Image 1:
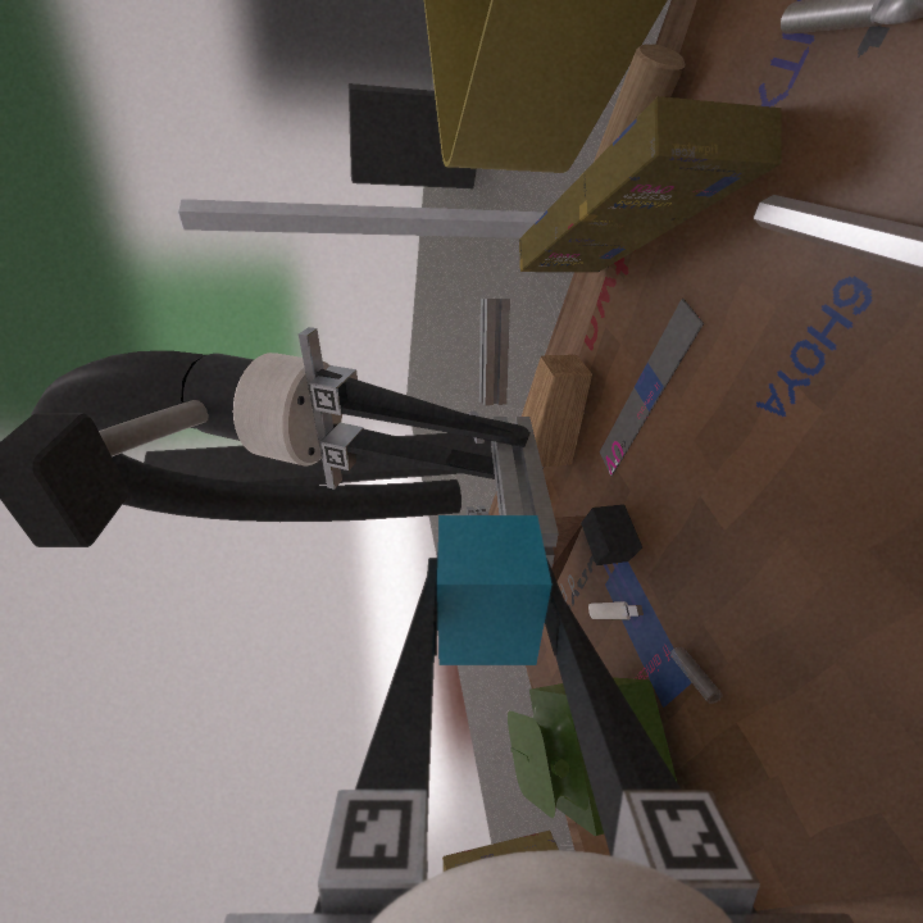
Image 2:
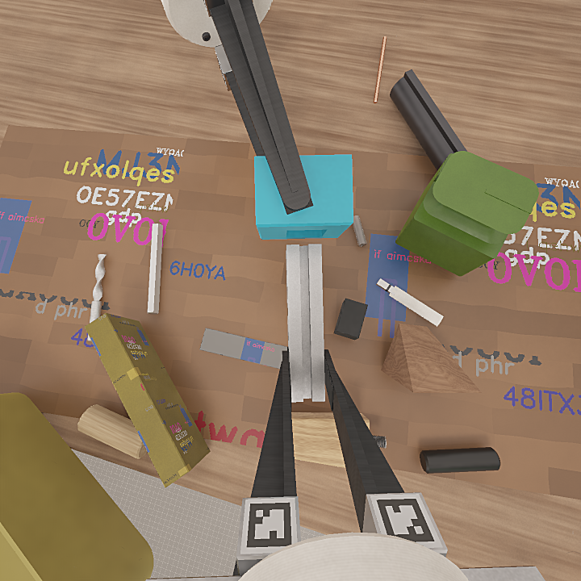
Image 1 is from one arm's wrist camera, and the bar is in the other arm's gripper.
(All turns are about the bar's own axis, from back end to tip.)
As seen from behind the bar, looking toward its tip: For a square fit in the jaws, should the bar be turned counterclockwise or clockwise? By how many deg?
0.0 degrees
